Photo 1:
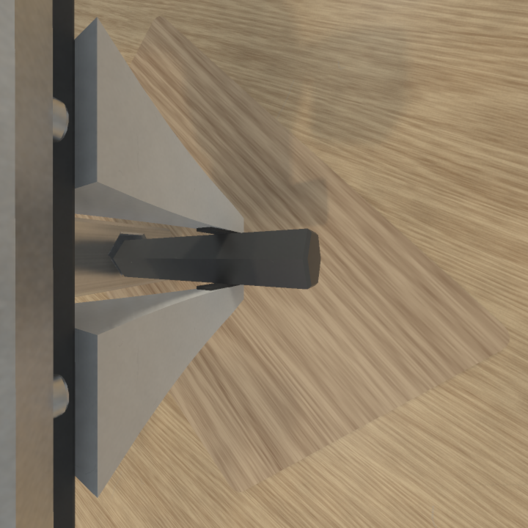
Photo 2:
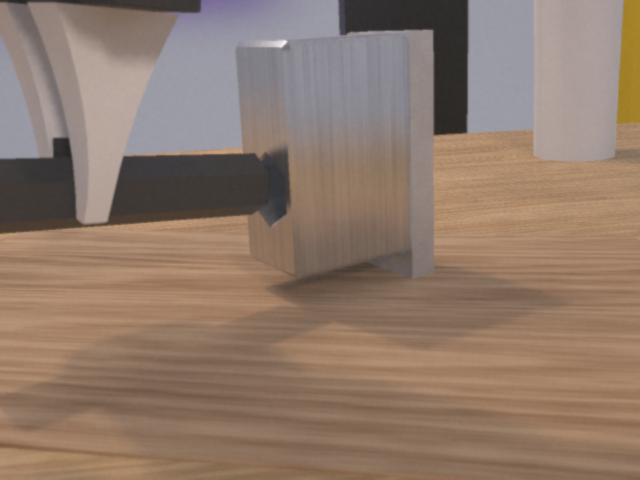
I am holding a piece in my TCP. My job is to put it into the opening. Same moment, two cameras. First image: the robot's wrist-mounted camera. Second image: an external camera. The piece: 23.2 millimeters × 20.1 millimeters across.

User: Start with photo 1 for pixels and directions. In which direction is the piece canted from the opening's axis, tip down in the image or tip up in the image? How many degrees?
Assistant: 2° down
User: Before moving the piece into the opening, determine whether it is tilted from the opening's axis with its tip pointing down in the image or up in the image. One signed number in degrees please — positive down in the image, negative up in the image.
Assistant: 2
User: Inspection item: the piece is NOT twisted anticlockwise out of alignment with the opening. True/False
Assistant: True
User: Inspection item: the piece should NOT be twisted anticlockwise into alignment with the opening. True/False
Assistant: False
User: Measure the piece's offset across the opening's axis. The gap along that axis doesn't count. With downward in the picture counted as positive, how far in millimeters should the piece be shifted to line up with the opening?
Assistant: -2.6 mm
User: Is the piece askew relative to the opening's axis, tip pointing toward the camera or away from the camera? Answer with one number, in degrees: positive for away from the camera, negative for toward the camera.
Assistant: 7
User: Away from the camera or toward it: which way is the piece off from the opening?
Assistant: toward
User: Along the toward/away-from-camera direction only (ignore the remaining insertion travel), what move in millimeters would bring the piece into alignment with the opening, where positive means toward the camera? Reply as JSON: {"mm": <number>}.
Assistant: {"mm": -2.4}
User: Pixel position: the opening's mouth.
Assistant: (133, 254)
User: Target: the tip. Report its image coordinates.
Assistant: (133, 258)
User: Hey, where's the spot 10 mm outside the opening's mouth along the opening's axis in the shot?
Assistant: (146, 254)
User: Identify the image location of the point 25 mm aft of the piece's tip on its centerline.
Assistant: (163, 258)
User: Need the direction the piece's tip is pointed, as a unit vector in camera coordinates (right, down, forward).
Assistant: [-0.89, 0.00, 0.45]
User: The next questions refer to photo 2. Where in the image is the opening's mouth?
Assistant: (268, 190)
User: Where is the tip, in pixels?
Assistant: (256, 184)
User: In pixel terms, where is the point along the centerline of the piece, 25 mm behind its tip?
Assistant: (195, 187)
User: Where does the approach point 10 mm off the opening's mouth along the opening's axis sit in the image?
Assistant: (244, 194)
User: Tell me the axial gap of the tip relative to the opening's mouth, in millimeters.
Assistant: 3.5
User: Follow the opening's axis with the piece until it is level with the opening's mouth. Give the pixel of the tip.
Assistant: (264, 182)
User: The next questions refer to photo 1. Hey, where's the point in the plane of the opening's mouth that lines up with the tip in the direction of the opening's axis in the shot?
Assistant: (129, 258)
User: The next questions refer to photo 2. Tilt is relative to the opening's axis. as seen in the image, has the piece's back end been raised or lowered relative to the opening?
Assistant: it's been raised.
